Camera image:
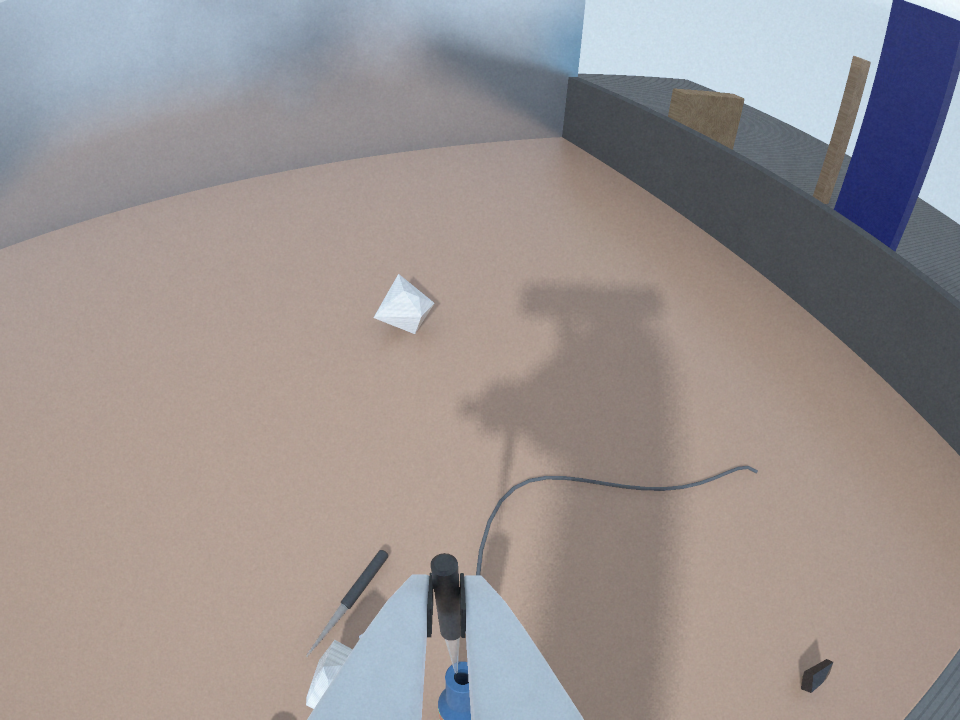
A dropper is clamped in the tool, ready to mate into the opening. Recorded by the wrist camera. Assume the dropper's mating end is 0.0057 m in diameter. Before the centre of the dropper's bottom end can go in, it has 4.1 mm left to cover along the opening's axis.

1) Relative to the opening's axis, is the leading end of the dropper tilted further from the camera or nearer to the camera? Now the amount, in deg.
Nearer, 5°
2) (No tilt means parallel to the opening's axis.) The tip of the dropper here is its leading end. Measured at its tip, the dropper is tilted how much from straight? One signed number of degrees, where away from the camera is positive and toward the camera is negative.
-5°
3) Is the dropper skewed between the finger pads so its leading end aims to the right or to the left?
Right
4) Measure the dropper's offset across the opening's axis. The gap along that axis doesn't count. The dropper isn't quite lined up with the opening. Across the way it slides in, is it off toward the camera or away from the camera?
away
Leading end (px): [456, 672]
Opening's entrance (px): [462, 676]
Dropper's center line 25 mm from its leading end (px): [453, 648]
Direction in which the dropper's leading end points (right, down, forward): [0.00, 0.80, 0.60]
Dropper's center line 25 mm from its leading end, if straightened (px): [456, 653]
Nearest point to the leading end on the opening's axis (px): [462, 674]
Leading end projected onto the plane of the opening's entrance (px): [456, 674]
